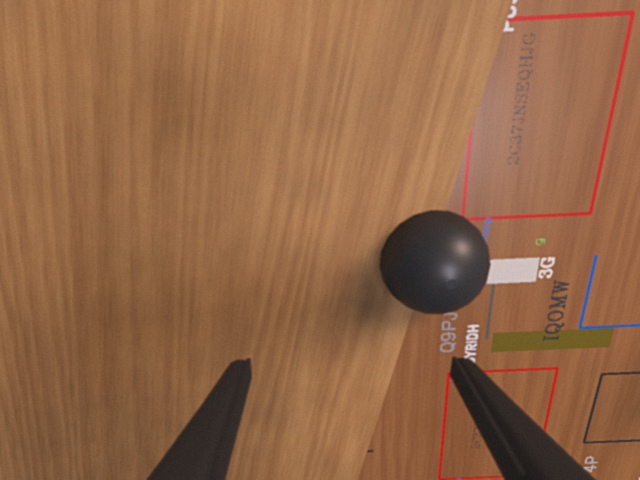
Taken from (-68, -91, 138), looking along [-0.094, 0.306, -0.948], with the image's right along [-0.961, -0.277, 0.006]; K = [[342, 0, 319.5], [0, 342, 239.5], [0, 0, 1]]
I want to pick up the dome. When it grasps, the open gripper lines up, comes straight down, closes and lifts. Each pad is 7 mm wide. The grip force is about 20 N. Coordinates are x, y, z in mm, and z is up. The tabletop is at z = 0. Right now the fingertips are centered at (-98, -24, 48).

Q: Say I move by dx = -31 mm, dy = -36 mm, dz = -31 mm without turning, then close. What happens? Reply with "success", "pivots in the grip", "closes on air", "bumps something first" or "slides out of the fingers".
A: slides out of the fingers
